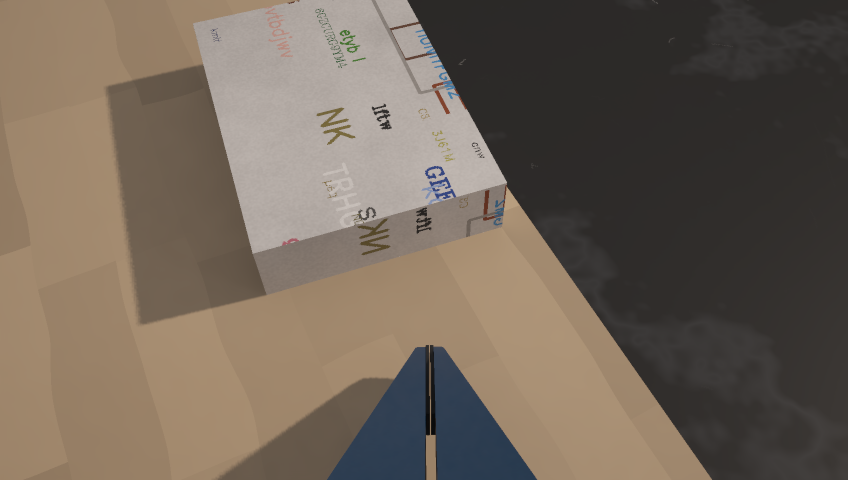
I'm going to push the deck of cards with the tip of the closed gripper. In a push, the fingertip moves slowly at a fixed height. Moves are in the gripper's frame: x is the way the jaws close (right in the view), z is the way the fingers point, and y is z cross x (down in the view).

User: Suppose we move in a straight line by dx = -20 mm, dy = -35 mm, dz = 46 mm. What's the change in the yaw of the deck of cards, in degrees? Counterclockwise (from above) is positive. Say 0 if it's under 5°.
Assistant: 0

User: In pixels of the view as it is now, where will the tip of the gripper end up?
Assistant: [352, 167]

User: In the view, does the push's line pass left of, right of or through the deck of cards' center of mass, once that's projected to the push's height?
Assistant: Through it
